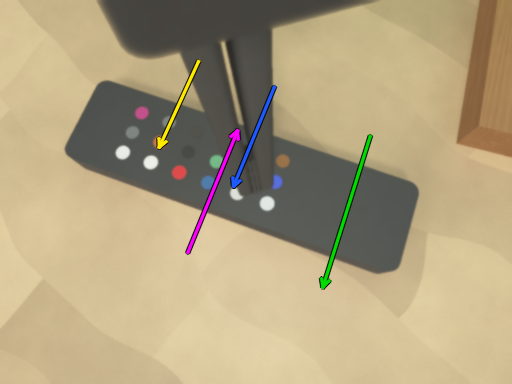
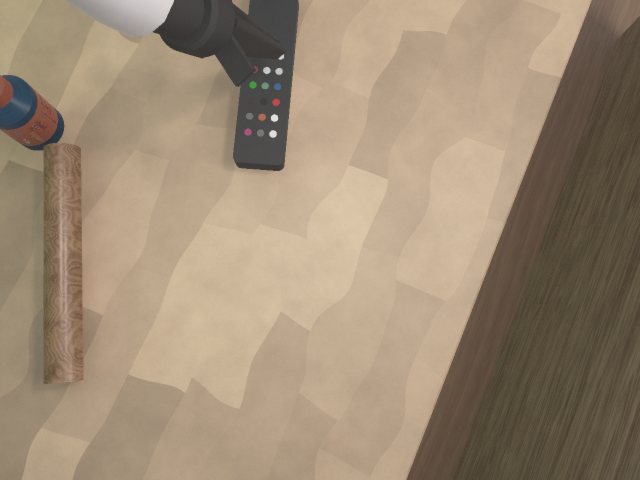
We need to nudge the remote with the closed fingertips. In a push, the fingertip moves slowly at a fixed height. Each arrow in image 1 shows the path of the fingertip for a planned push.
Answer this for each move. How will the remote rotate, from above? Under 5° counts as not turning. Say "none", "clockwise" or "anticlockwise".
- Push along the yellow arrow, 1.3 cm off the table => anticlockwise
